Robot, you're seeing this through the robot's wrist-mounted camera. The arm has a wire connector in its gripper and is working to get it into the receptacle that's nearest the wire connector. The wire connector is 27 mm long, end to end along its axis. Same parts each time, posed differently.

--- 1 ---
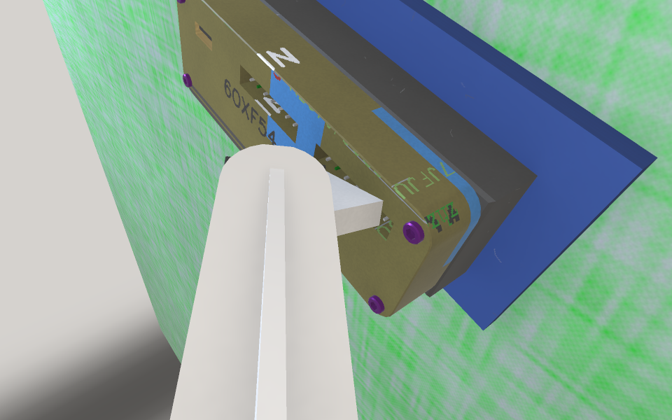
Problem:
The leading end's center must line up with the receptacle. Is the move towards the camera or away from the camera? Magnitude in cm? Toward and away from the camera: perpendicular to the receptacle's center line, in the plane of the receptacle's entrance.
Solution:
0.19 cm towards
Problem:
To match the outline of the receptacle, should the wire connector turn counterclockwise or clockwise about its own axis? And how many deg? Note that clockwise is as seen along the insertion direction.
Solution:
23.3 degrees clockwise
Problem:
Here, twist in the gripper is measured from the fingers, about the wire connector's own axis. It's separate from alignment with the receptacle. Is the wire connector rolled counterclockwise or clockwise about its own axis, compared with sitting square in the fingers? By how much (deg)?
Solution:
23.9 degrees counterclockwise
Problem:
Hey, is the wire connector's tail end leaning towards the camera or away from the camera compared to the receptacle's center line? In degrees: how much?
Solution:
6.4 degrees towards
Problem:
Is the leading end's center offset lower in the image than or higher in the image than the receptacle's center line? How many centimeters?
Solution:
0.07 cm higher
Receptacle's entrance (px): (349, 190)
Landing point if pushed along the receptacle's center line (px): (345, 189)

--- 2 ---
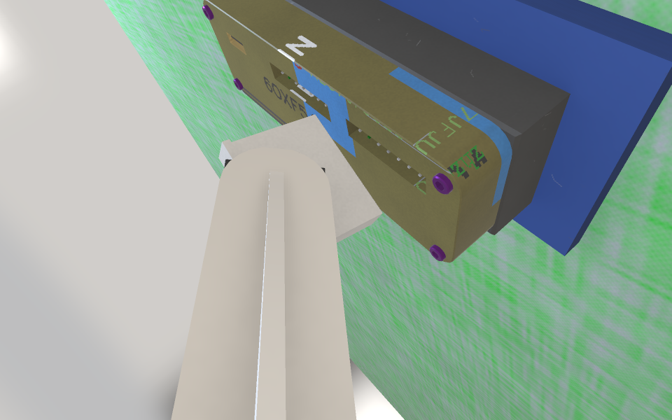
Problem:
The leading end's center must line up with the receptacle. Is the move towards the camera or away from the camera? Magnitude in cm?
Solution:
0.61 cm away
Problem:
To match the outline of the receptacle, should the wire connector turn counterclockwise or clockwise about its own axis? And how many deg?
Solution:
22.4 degrees counterclockwise
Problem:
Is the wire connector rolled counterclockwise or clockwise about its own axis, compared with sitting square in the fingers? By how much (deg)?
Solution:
15.2 degrees clockwise
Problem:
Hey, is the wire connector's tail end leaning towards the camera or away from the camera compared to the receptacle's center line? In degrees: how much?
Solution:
15.2 degrees towards
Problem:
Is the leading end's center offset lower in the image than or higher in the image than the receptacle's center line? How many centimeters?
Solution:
0.36 cm higher
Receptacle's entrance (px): (383, 154)
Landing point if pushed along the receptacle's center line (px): (383, 139)

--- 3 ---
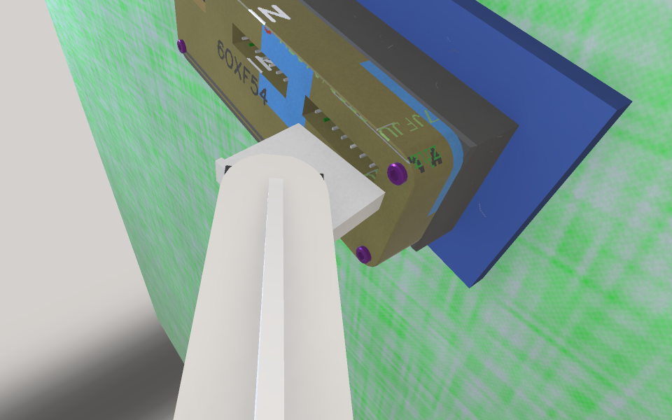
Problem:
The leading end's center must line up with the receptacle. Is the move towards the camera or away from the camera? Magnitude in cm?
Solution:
0.26 cm away
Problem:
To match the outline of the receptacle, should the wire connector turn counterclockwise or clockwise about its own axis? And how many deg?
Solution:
0.6 degrees clockwise
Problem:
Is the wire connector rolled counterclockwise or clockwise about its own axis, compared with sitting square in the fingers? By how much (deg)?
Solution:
0.0 degrees
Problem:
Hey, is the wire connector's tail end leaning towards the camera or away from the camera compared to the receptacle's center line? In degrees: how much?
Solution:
4.4 degrees towards
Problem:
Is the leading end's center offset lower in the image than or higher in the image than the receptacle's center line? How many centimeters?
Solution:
0.64 cm lower
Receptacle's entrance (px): (337, 139)
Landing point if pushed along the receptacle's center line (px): (350, 159)

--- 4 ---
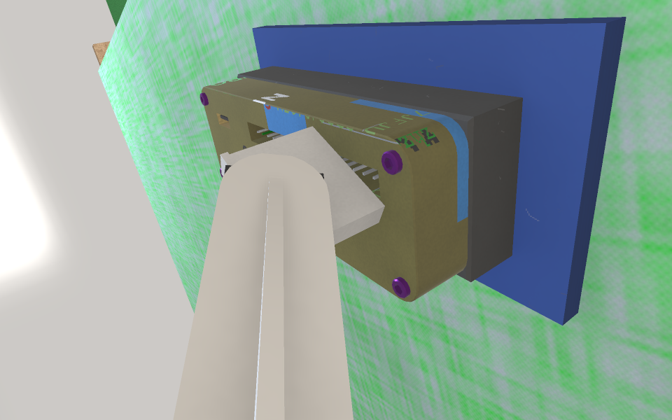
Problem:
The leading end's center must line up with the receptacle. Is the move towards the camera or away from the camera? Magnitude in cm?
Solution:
0.35 cm away
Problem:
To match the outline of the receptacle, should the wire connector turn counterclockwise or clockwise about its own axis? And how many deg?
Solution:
28.1 degrees counterclockwise
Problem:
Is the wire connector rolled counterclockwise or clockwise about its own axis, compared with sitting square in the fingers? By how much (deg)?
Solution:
0.0 degrees
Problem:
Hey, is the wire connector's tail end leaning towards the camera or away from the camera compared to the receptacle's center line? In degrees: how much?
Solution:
0.5 degrees away
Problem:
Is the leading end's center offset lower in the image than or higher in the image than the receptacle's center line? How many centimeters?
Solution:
0.15 cm lower
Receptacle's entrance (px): (339, 168)
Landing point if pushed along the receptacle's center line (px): (348, 170)
